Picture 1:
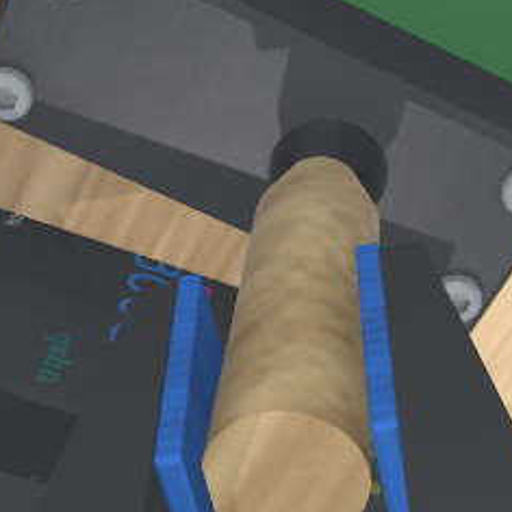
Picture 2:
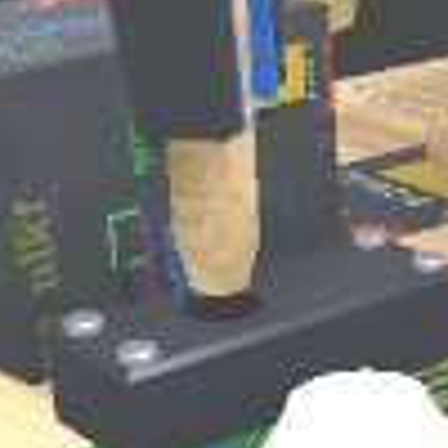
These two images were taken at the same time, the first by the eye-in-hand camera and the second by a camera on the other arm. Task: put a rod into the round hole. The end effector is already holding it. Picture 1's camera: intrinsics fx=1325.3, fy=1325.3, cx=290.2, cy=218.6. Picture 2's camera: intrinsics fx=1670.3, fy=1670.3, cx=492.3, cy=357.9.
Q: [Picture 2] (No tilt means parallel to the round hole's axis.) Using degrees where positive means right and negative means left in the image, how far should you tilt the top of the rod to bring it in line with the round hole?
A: -2°
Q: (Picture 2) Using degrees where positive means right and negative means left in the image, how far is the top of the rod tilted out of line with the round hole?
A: 2°
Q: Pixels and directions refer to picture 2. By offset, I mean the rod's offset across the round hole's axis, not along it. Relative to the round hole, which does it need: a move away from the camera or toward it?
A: toward
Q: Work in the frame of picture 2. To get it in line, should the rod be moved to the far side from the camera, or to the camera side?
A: To the camera side, 1.1 mm.
